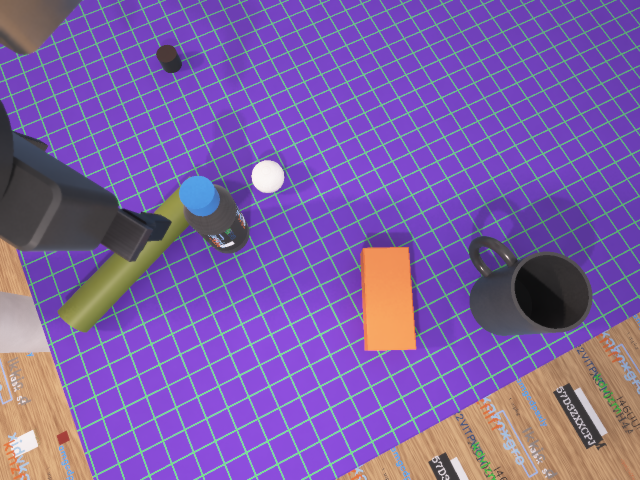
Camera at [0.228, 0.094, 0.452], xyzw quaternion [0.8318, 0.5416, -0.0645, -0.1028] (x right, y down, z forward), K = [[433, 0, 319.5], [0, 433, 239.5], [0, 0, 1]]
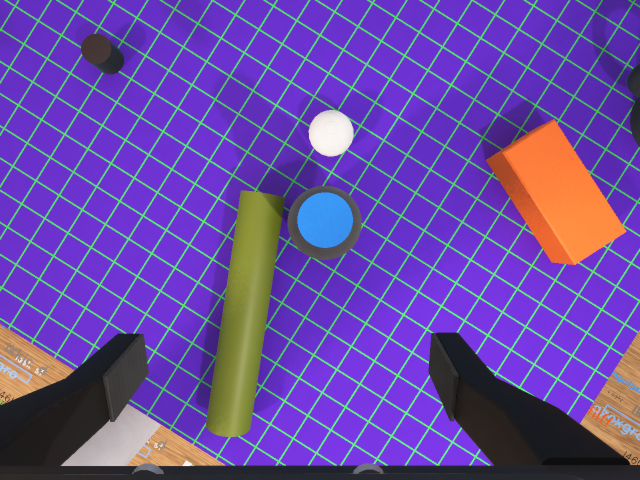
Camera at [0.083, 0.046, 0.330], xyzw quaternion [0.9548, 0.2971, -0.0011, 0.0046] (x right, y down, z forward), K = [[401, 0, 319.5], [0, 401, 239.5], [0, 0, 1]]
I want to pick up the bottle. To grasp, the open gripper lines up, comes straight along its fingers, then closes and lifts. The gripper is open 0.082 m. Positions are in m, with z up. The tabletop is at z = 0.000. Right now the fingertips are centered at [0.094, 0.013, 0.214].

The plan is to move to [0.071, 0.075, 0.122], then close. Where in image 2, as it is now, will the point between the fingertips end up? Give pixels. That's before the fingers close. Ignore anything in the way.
[334, 178]

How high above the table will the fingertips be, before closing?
0.122 m

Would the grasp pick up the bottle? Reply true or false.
false
